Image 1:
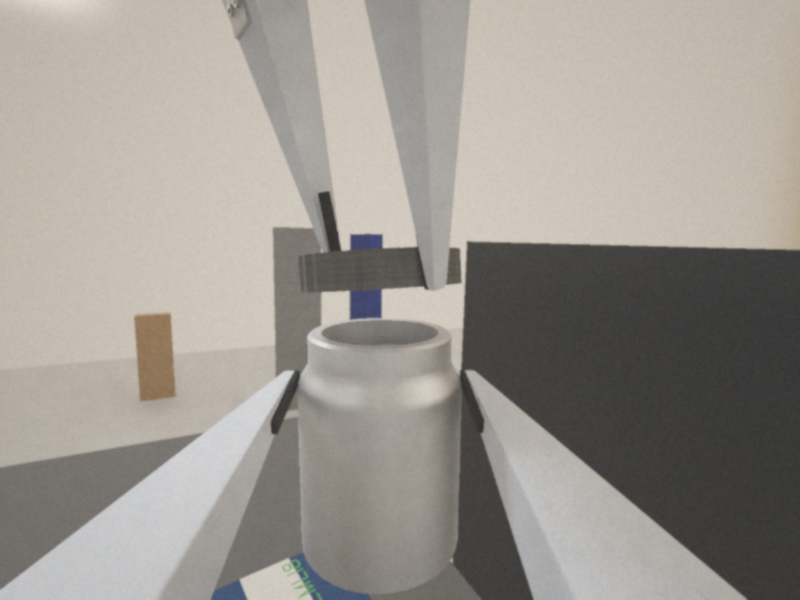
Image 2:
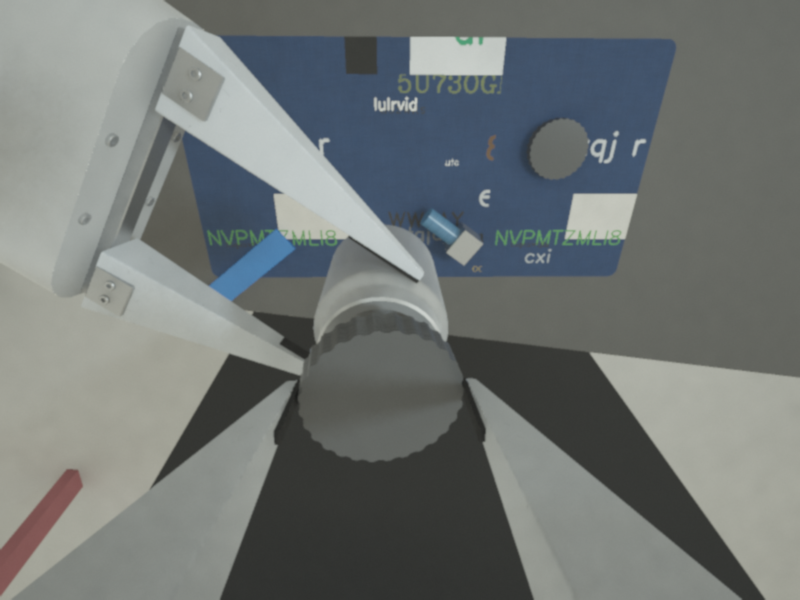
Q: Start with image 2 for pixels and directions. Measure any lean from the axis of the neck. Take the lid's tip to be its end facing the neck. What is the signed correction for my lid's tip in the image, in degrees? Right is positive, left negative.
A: 6°

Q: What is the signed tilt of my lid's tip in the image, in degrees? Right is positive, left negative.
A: -6°
